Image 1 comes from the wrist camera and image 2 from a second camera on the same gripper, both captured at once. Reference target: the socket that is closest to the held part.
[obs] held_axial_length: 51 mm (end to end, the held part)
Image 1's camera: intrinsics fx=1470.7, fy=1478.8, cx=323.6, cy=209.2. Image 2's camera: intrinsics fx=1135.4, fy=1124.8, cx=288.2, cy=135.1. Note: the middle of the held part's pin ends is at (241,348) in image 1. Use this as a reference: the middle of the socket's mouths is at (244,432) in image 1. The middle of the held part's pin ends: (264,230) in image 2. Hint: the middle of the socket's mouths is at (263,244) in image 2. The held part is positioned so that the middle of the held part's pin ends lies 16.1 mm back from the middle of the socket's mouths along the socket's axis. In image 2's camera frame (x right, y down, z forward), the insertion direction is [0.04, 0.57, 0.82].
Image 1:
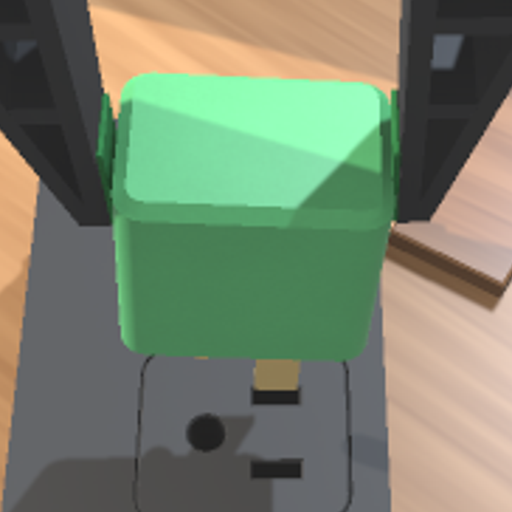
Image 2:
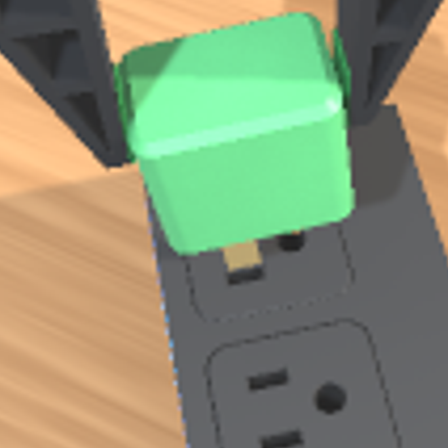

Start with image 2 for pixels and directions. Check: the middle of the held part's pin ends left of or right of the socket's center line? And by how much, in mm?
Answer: Right, 0.6 mm
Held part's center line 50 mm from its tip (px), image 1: (255,147)

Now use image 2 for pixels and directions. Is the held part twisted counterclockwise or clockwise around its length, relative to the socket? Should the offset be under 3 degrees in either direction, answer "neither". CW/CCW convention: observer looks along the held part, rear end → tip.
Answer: neither
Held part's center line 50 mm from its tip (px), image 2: (227,80)

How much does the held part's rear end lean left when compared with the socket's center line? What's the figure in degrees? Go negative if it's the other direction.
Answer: +3.4
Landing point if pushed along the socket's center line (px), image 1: (244,398)
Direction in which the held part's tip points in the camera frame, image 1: [-0.08, 0.57, 0.82]
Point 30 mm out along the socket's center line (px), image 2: (253,167)

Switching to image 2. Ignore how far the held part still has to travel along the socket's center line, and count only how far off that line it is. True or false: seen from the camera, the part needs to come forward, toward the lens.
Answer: False

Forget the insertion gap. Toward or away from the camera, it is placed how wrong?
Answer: Too much toward the camera
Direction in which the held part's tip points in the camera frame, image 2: [0.10, 0.56, 0.83]
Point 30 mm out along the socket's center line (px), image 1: (238,336)
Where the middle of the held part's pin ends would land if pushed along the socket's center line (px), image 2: (269,268)
